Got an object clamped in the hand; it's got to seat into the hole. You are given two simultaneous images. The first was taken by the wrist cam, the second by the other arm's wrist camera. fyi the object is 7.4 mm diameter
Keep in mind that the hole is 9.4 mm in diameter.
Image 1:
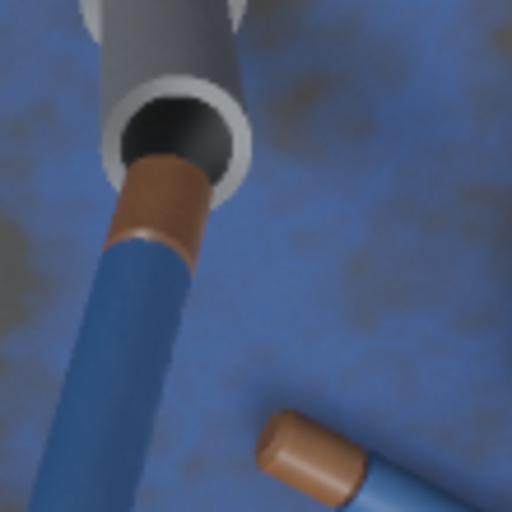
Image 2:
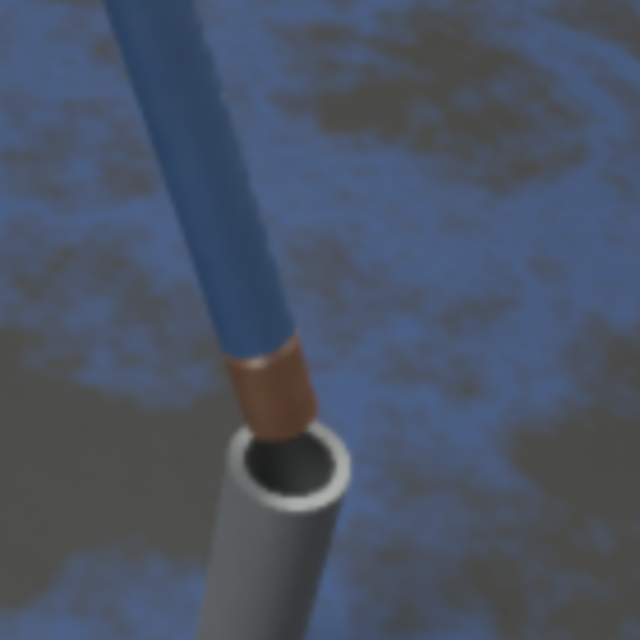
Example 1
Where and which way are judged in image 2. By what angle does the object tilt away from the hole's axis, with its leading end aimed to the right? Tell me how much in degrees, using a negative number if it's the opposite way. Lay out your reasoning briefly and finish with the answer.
Leading end at [284, 424]
30 mm back along its center line: [202, 162]
If it were straight, that would be at [331, 195]
The difference has a component of 135.9 px to the left
At about 11.54 px/mm, that's 135.9 / 11.54 = 11.8 mm
Its tail end leans asin(11.8 / 30) = 23° that way, so its leading end points to the right
Answer: 23
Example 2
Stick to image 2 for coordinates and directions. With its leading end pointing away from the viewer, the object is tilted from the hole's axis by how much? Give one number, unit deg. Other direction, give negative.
-9
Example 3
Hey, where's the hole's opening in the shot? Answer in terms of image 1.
[176, 148]
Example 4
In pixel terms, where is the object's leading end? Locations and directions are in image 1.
[170, 181]
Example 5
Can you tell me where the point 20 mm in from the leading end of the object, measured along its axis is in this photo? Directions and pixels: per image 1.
[122, 355]
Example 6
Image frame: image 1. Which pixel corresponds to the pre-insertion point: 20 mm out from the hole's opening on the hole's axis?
[184, 236]
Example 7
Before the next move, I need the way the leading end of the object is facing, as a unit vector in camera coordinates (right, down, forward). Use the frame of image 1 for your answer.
[0.25, -0.70, 0.67]
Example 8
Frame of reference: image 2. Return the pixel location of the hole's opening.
[289, 461]
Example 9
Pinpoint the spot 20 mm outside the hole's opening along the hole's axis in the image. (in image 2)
[320, 322]
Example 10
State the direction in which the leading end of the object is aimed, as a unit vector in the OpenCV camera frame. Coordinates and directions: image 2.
[0.32, 0.74, 0.59]
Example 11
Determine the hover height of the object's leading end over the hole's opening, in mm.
4.8
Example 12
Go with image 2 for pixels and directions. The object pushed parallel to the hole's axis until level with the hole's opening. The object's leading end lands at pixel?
[278, 455]
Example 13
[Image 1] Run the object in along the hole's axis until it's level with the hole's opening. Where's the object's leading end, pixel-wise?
[168, 161]
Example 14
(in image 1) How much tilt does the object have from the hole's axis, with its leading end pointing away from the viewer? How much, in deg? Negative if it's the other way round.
-21
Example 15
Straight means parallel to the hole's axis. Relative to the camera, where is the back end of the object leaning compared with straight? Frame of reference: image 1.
Away from the camera
